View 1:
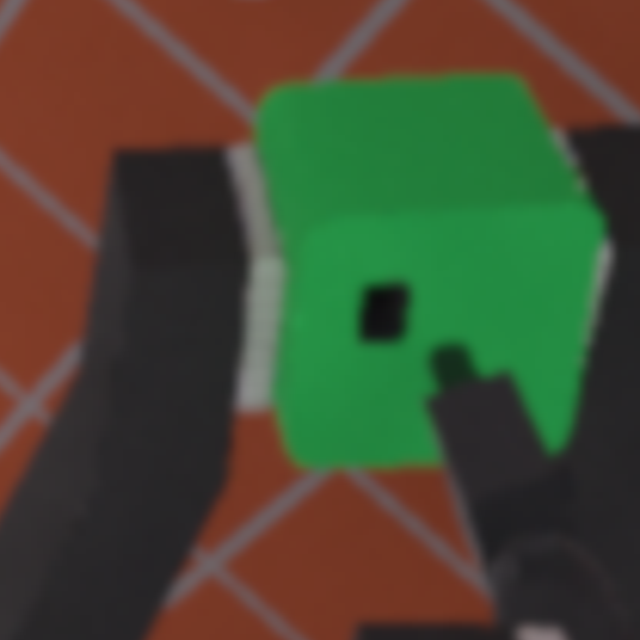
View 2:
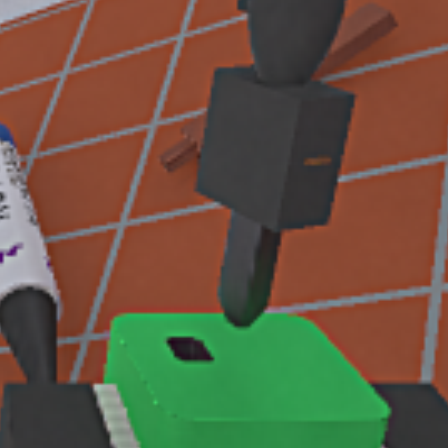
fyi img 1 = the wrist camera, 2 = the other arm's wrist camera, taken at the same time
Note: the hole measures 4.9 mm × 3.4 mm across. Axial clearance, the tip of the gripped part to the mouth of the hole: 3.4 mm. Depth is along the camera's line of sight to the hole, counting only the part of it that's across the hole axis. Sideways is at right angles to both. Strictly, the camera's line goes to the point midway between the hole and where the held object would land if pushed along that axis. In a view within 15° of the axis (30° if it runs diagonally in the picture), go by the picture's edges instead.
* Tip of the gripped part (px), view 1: [445, 354]
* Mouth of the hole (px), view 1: [384, 313]
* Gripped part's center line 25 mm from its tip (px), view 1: [538, 574]
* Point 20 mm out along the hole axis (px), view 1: [447, 480]
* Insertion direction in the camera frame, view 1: [0.00, -0.60, 0.80]
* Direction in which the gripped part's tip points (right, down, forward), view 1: [0.00, -0.59, 0.80]
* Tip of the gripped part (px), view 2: [237, 323]
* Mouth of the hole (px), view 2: [189, 349]
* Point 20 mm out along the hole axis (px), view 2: [223, 149]
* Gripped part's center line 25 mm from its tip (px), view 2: [286, 58]
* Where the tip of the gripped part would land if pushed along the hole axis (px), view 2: [231, 356]
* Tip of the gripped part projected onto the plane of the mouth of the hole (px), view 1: [434, 328]
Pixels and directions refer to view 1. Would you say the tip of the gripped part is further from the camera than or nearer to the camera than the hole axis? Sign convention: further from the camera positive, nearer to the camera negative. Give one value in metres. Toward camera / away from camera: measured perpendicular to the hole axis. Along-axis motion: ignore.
+0.0027
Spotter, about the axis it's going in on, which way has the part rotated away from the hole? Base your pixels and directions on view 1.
Counterclockwise
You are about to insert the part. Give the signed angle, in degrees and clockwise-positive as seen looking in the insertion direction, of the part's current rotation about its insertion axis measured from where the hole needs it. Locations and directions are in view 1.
-19°
